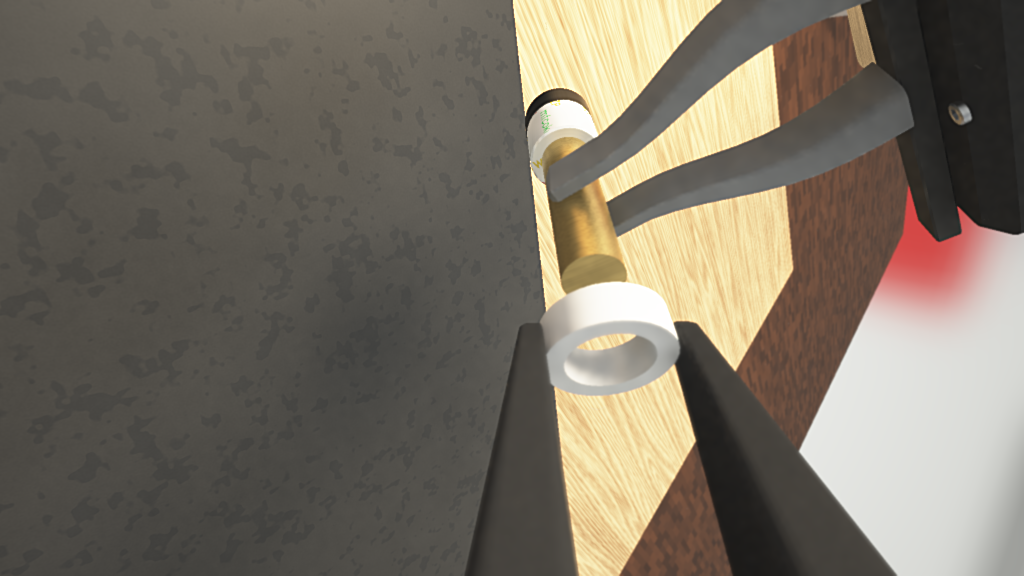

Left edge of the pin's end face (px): (561, 286)
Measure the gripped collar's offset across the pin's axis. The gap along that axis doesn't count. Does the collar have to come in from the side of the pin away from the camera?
Yes
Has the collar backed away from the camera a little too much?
Yes
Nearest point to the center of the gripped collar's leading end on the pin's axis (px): (602, 318)
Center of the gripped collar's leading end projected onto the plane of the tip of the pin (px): (593, 285)
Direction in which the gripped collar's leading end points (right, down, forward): [-0.06, -0.74, 0.67]
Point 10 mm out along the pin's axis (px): (601, 310)
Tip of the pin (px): (594, 279)
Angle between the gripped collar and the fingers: 0°
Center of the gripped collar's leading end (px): (602, 324)
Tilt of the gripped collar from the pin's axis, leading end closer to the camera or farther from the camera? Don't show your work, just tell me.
Closer
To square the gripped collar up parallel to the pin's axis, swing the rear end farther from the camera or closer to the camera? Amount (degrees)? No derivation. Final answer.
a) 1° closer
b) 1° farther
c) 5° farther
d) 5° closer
d
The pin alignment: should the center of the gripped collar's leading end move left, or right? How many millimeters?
0 mm
